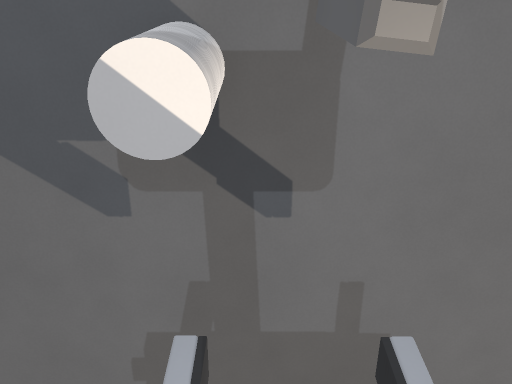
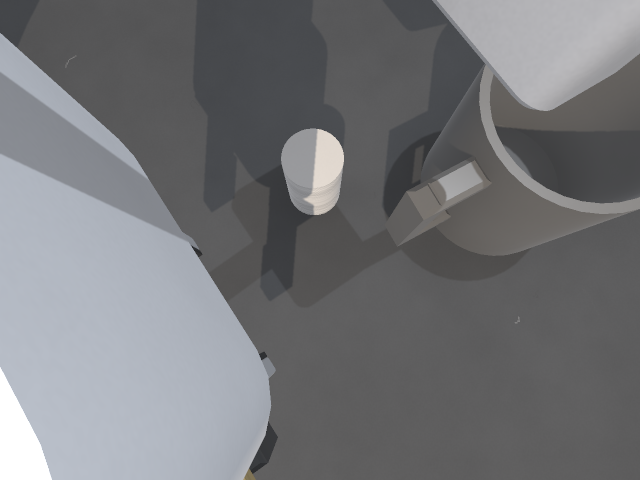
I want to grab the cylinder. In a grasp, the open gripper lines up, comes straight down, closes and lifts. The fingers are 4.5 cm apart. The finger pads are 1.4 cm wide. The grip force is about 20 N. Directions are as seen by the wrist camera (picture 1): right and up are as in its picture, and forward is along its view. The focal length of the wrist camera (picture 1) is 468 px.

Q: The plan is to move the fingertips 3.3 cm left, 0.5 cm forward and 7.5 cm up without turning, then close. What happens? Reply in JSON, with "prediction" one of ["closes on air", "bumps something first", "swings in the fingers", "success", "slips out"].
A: {"prediction": "success"}

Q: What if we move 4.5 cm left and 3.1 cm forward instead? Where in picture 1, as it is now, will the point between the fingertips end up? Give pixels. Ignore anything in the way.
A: (149, 323)

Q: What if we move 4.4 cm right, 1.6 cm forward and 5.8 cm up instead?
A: (436, 142)

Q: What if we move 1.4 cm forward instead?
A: (289, 339)

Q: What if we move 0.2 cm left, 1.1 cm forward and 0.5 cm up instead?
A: (283, 326)

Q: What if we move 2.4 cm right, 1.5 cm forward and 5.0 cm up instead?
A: (370, 169)
